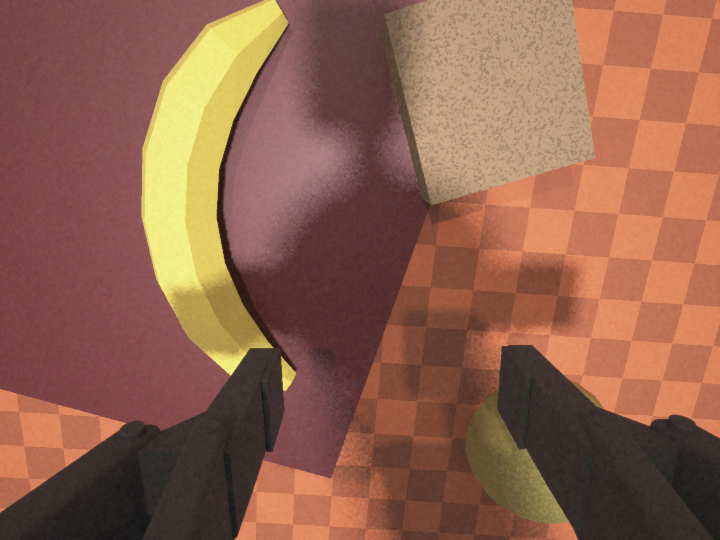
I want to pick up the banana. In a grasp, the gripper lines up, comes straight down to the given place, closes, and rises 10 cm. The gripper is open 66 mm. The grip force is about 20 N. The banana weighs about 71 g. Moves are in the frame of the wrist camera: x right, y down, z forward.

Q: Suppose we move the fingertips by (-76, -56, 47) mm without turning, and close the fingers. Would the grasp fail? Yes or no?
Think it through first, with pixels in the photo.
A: Open fingertips: (120, 216) and (279, 214)
Their height above the table: 5 mm
Way in: clear.
The fingers overlap it by 21 mm from their tips.
Width at the pads: 30 mm
Once gripped, the pads press on it about 5° from head-on.
Weight: about 71 g
Center of mass: (204, 217), 10 mm horizontally from the middle of where it's gripped
The pads can hold that.
Answer: No

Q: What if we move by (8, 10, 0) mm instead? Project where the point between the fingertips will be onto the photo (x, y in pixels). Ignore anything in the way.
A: (416, 410)

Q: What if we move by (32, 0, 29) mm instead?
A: (470, 359)
